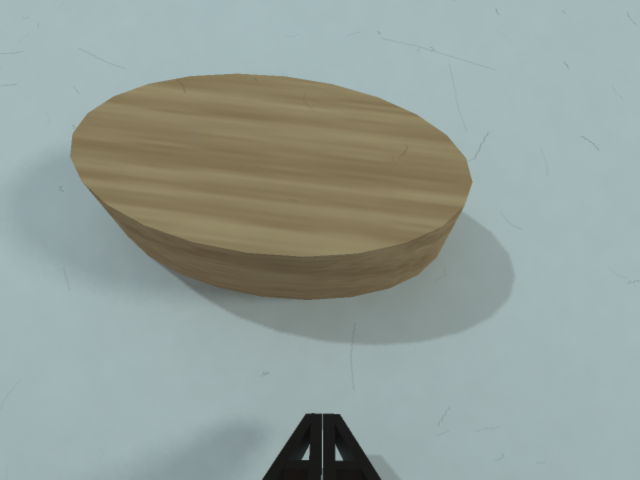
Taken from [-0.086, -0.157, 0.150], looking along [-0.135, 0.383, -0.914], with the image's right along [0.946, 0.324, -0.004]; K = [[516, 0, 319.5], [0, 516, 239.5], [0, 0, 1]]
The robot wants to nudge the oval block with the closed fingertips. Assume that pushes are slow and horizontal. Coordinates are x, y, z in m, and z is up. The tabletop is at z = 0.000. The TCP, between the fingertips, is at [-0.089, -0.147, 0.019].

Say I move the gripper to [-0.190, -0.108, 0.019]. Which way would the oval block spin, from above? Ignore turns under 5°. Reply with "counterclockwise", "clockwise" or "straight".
straight

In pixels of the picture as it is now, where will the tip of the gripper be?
[43, 173]

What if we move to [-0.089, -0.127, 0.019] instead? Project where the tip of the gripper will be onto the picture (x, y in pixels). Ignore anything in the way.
[348, 342]

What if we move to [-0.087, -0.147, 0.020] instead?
[332, 425]

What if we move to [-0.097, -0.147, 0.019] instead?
[291, 411]

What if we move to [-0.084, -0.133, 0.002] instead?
[359, 382]

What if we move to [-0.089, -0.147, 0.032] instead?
[323, 414]
